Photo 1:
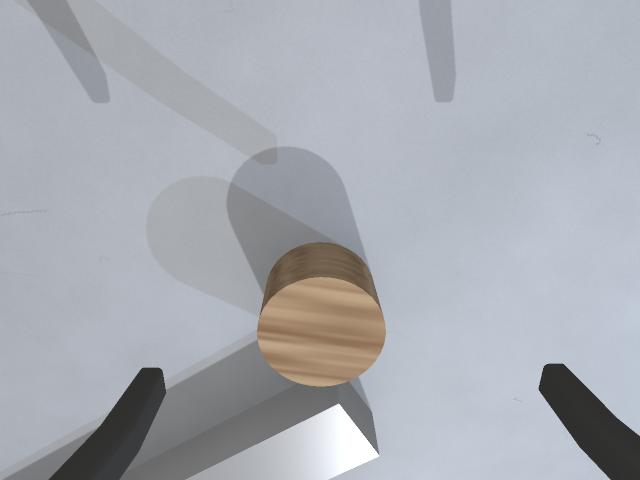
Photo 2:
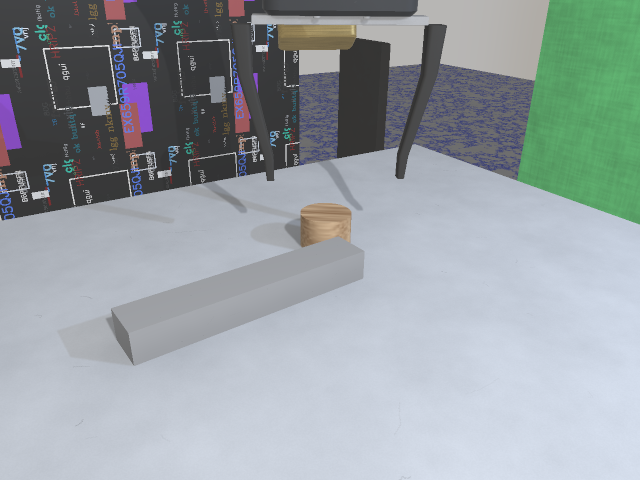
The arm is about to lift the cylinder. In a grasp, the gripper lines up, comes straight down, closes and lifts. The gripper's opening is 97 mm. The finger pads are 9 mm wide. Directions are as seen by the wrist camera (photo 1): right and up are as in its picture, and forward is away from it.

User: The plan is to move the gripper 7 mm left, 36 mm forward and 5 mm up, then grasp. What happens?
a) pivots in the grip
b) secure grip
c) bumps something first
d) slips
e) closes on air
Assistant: b

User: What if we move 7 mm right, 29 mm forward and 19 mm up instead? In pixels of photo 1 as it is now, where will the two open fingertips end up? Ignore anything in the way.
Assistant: (217, 294) and (514, 292)

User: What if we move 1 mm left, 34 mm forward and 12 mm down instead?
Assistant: (198, 383) and (485, 380)
